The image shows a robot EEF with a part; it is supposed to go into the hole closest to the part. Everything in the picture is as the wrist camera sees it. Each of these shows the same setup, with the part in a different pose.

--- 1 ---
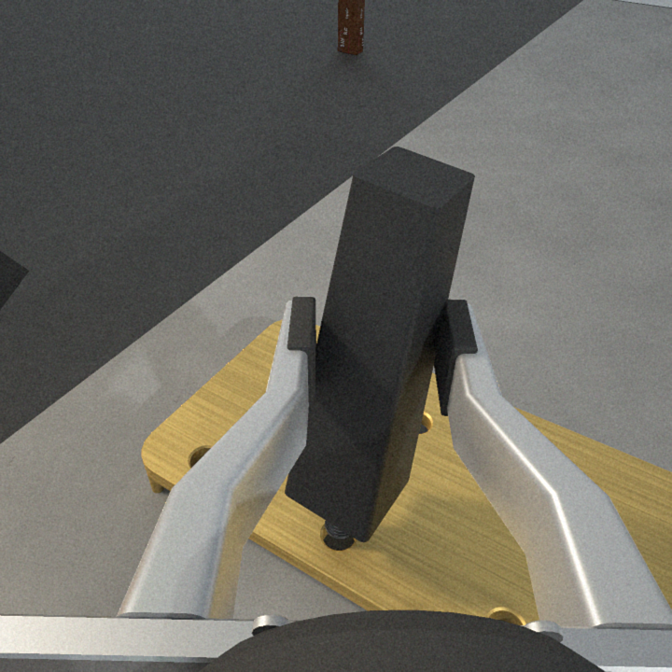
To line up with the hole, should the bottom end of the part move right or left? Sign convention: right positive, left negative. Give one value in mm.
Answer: 0.0
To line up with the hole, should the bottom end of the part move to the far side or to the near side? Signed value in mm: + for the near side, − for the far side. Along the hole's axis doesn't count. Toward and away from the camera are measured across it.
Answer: 0.3
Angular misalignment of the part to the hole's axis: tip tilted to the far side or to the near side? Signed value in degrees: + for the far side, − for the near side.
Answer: 0
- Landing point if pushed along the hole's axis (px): (339, 533)
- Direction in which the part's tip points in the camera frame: [-0.12, 0.75, 0.65]

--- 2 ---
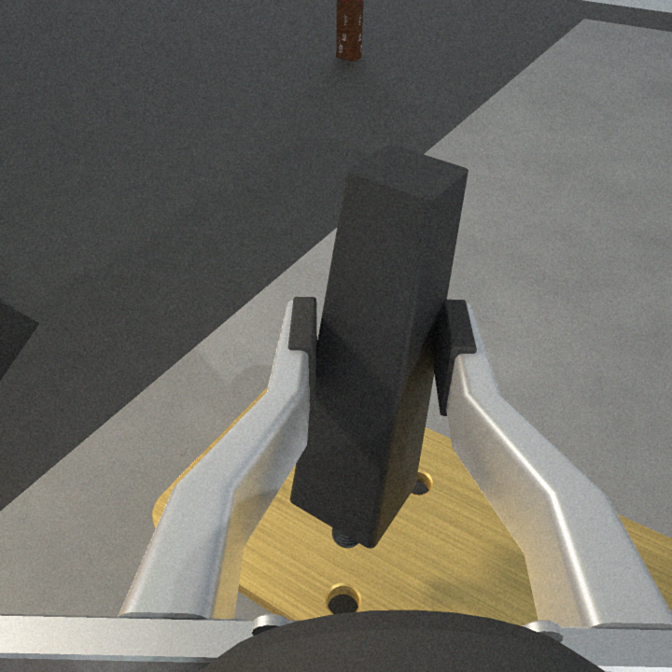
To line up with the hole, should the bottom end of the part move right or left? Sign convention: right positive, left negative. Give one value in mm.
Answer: -0.3
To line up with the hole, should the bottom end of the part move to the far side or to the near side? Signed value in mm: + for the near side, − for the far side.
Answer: 7.3
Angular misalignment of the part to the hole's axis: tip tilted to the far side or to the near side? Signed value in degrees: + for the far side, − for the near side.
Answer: -3
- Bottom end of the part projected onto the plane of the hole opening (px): (344, 580)
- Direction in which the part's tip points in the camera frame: [-0.09, 0.78, 0.62]
